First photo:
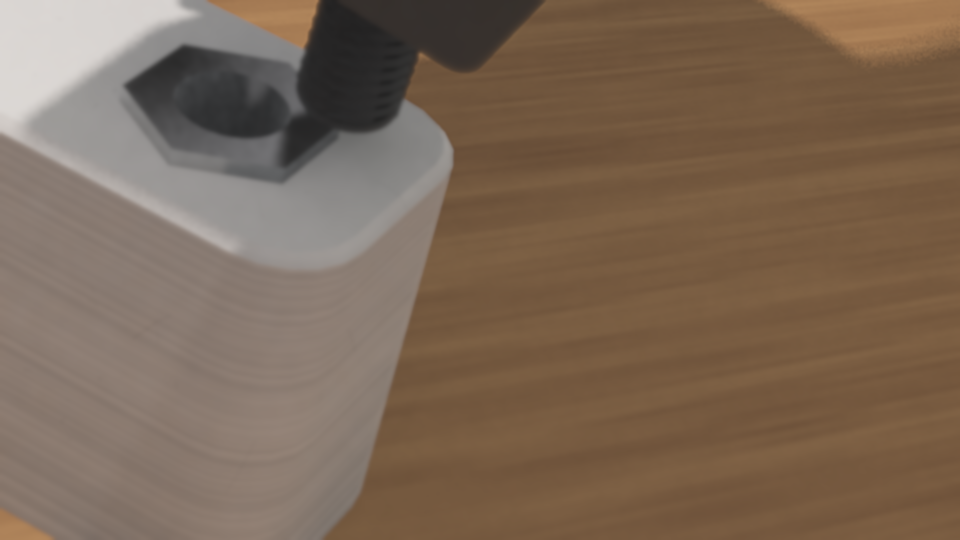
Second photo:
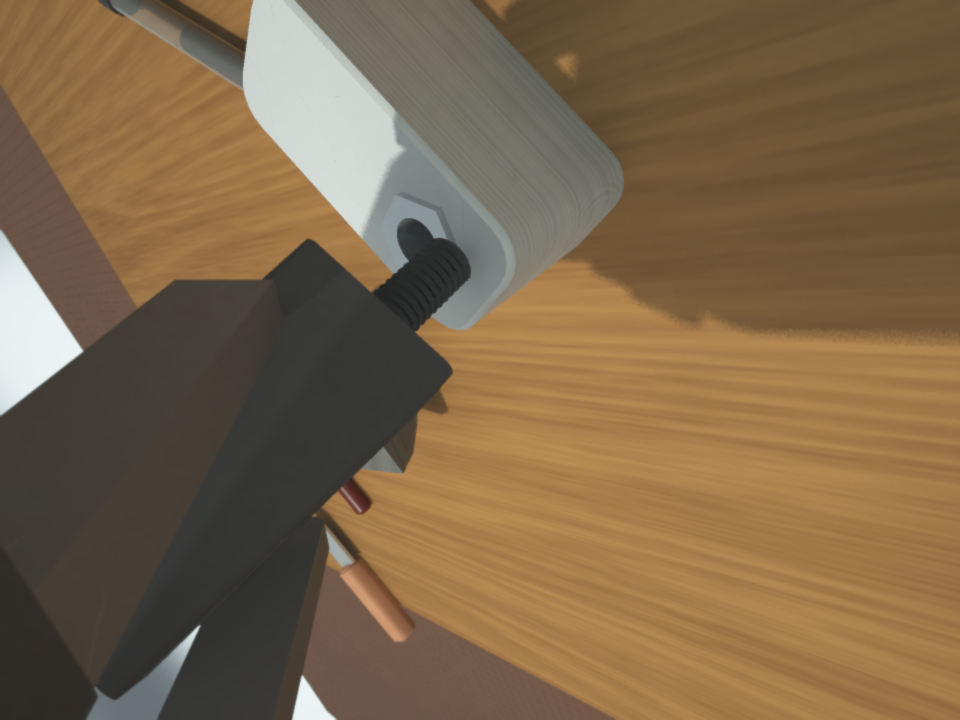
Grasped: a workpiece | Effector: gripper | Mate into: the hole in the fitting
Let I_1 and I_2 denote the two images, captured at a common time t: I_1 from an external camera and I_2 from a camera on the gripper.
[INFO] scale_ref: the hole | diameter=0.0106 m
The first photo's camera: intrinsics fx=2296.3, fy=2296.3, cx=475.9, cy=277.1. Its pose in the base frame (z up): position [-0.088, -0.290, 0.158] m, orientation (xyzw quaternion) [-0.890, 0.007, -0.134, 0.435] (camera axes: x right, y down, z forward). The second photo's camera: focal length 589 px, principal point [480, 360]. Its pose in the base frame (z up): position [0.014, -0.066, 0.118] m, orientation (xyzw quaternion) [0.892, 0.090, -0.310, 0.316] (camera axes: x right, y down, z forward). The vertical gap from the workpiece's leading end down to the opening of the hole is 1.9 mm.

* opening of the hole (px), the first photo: [232, 104]
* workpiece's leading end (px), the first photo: [347, 97]
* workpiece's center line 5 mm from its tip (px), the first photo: [359, 57]
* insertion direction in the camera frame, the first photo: [-0.23, 0.78, 0.59]
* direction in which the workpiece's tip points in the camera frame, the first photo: [-0.26, 0.64, 0.72]
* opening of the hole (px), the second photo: [416, 244]
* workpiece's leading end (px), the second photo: [450, 259]
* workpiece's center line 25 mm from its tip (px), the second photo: [356, 347]
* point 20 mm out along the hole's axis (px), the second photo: [338, 289]
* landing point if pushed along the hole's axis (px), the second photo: [457, 255]
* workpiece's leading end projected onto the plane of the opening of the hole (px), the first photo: [343, 114]

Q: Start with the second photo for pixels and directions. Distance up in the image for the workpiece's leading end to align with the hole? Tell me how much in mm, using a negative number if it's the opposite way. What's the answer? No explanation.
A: 5.6

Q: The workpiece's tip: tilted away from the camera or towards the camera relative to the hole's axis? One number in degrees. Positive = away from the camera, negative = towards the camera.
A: -7

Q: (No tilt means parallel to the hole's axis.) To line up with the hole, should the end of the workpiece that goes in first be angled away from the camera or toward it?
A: away

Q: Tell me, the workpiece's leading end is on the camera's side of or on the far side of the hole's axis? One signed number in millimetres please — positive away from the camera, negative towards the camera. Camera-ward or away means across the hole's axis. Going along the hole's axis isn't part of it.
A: -8.5

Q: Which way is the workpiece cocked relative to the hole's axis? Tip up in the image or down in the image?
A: up
